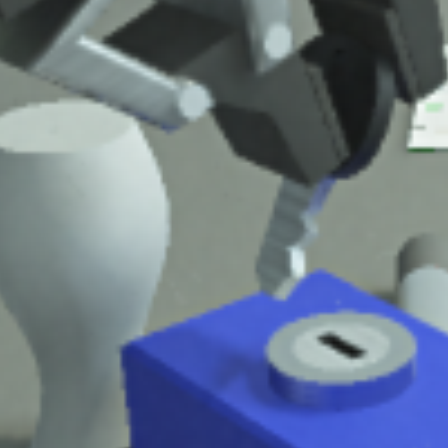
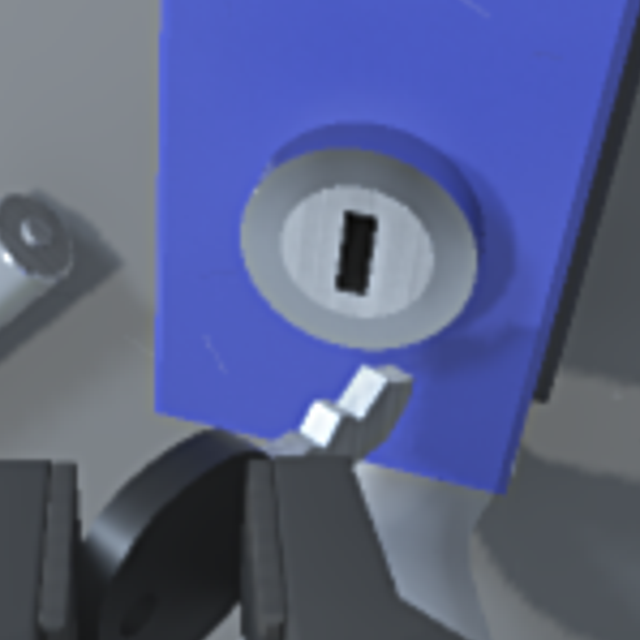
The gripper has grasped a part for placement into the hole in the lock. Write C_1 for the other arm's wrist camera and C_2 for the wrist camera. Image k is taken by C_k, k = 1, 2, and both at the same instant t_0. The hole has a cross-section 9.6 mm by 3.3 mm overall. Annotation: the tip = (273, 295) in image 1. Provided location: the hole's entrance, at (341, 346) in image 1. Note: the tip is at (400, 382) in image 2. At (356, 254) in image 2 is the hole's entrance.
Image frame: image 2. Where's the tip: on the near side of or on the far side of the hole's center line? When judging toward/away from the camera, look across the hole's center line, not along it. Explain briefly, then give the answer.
Image 2: tip at (400, 382), hole at (356, 254)
Image 1: tip at (273, 295), hole at (341, 346)
Let g be the gap along the axis, d the offset away from image 2's camera, and s the offset to the right in image 2
s ≈ 7.9 mm
In image 2 it looks 9.9 mm out along the axis: 0.59 g + 0.8 d - 0.04 s = 9.9
In image 1 it looks 8.2 mm out along the axis: 0.88 g + 0.41 d - 0.24 s = 8.2
Solving: g = 8.4 mm, d = 6.6 mm
=> Far side

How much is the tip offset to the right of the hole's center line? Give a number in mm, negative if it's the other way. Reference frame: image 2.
7.9

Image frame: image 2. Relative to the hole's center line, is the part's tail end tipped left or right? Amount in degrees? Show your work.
Tip at (400, 382)
30 mm back along its center line: (180, 555)
If it were straight, that would be at (330, 623)
The difference has a component of 164.1 px left
At about 12.52 px/mm, that's 164.1 / 12.52 = 13.1 mm
Its tail end leans asin(13.1 / 30) = 26° that way, so its tip points right
=> 26° left

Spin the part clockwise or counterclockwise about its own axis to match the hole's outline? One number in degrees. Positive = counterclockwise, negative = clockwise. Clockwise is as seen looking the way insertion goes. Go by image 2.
-1
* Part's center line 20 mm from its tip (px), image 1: (312, 171)
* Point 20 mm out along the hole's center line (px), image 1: (336, 228)
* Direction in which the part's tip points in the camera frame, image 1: [-0.32, 0.93, 0.17]
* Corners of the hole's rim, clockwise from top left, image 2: (344, 209), (379, 216), (367, 297), (334, 289)
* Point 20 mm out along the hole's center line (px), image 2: (307, 385)
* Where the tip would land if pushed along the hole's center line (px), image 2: (416, 328)
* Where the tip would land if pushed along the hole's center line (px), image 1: (276, 344)
